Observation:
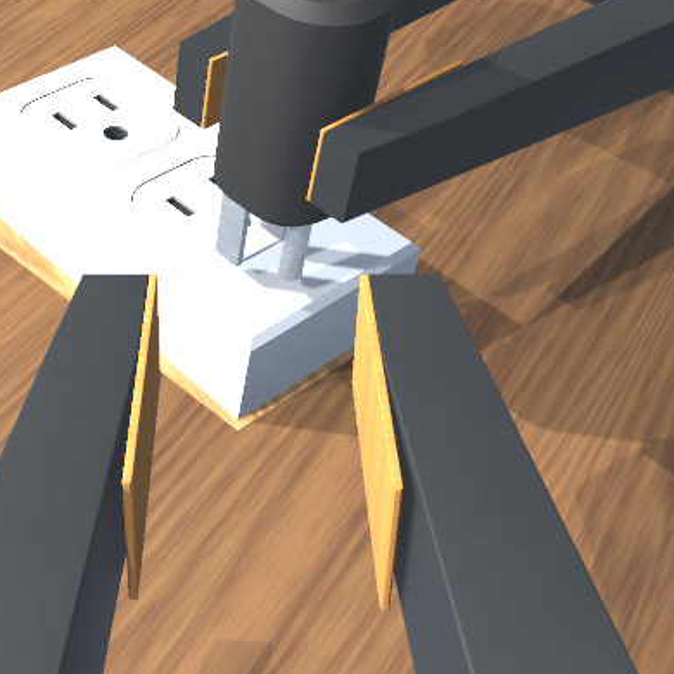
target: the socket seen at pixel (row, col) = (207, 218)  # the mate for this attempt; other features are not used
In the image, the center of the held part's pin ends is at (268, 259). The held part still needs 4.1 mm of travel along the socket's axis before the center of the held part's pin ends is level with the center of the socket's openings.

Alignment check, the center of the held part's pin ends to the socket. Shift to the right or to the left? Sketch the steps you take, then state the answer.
Leading end at (268, 259), socket at (218, 207)
Gap along the axis ≈ 4.1 mm
Pushed straight in, it lands at (265, 274)
Its miss has a component of 57.6 px to the right
Scale that way ≈ 4.78 px/mm
Offset = 57.6 / 4.78 = 12.1 mm
Final answer: left
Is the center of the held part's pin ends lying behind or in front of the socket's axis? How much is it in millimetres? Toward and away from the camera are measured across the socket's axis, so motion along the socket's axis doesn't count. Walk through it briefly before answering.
Leading end at (268, 259), socket at (218, 207)
Gap along the axis ≈ 4.1 mm
Pushed straight in, it lands at (265, 274)
Its miss has a component of 60.1 px toward the viewer
Scale that way ≈ 3.01 px/mm
Offset = 60.1 / 3.01 = 20.0 mm
Final answer: in front, 20.0 mm
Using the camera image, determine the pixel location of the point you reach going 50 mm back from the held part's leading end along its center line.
(307, 40)
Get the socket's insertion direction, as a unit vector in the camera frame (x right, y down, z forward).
[-0.02, 0.70, 0.72]
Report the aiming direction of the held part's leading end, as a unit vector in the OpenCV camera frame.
[-0.01, 0.69, 0.73]
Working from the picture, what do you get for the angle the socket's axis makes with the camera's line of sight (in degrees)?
52°
